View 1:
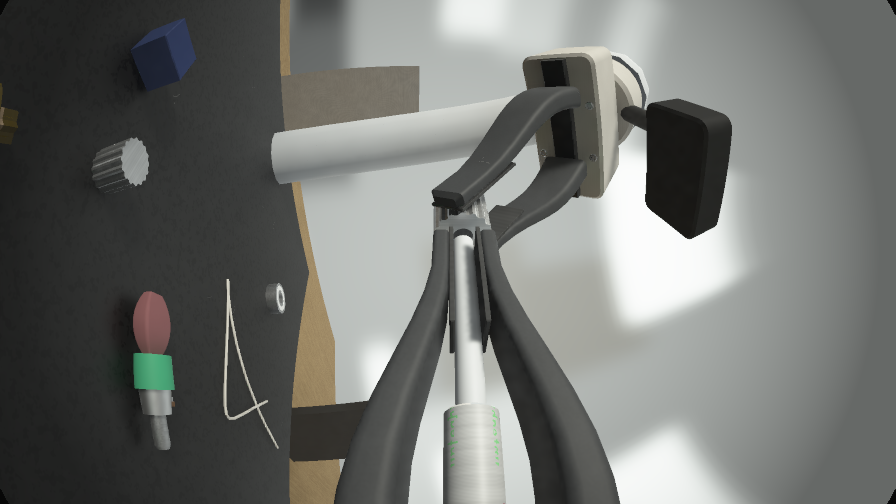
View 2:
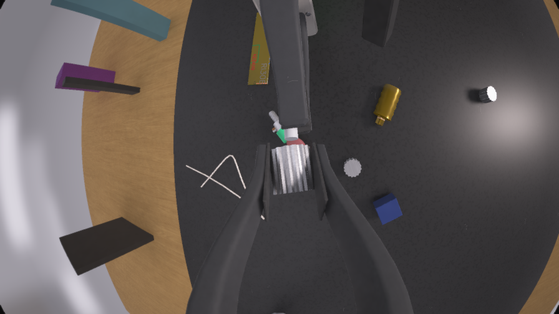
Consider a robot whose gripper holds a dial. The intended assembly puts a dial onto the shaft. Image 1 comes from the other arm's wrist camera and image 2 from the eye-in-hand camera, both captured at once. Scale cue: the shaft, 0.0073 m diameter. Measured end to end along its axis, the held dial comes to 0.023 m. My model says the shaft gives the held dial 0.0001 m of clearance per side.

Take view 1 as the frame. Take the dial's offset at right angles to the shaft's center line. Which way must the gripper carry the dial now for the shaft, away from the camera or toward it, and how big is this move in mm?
Toward the camera, 2 mm.
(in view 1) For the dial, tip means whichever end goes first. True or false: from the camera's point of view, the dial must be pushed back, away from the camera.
False
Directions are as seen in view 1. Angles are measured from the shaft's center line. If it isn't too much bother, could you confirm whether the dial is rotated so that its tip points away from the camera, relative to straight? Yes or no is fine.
Yes
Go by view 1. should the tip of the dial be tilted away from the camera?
no
